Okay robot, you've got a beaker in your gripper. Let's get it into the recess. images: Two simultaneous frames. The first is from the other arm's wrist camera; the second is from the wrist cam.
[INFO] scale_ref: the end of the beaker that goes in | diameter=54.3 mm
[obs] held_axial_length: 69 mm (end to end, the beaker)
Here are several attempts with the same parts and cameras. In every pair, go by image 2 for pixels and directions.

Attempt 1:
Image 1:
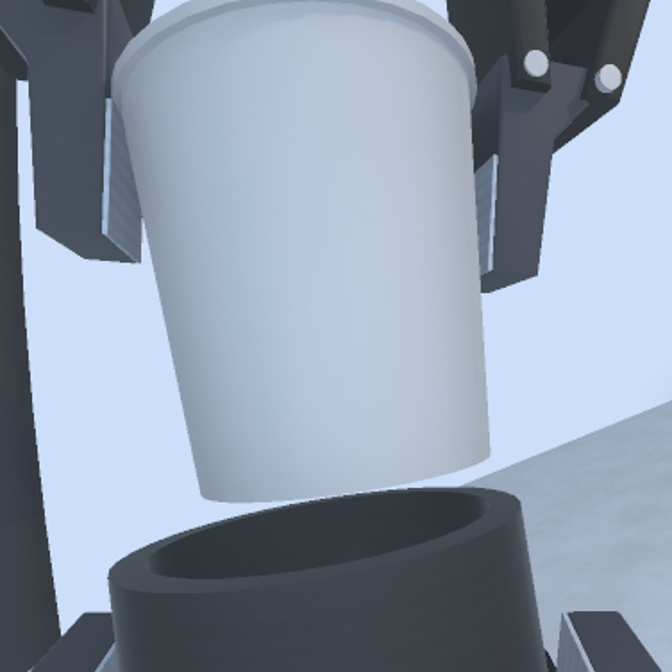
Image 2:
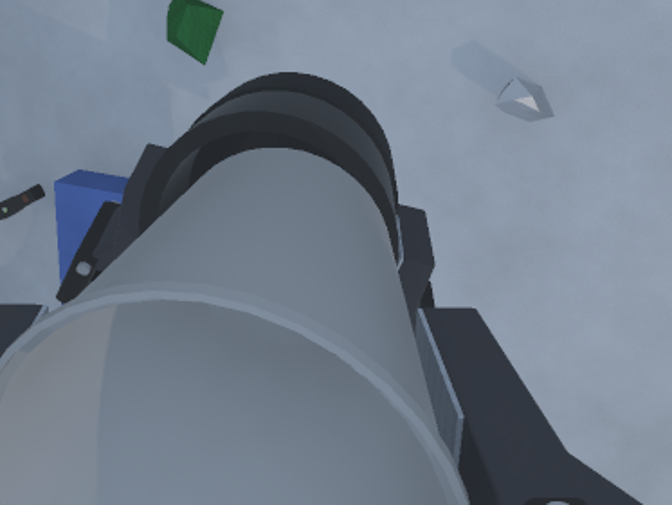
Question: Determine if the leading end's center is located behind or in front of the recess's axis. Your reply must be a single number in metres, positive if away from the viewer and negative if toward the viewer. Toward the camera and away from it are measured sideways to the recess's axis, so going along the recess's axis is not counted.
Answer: -0.004
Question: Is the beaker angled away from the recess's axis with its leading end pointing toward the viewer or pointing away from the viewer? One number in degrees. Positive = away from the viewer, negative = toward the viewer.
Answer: -2
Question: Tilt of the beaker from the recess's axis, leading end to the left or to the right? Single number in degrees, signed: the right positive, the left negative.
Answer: -1
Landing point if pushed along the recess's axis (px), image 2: (285, 234)

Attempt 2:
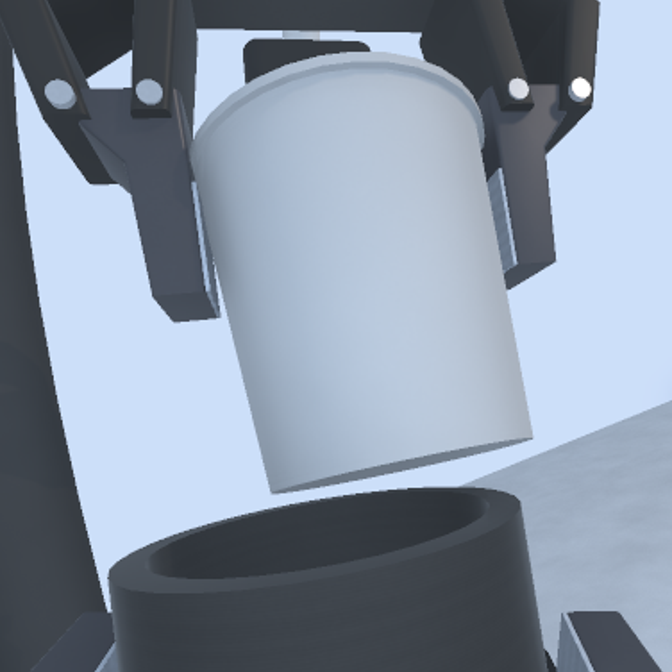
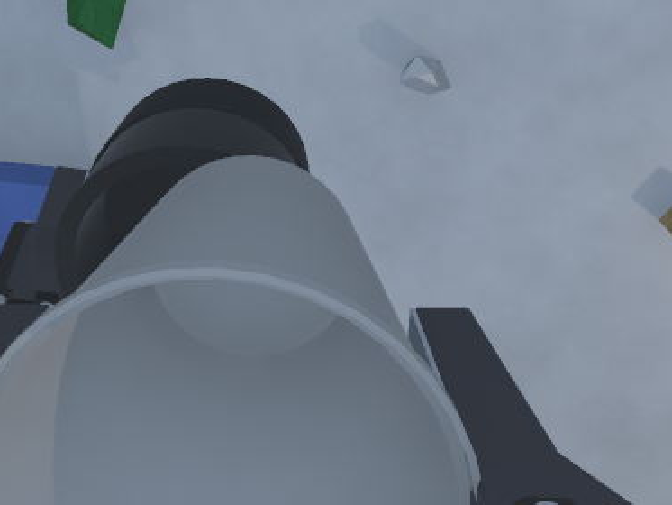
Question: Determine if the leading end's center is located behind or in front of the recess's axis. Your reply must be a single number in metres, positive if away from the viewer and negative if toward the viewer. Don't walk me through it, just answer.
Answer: -0.011
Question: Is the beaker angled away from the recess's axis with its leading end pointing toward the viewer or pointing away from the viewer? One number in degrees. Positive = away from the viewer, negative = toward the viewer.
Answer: 8
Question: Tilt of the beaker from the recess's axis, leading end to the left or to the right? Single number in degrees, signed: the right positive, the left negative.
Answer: 3
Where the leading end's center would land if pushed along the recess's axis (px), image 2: (252, 242)
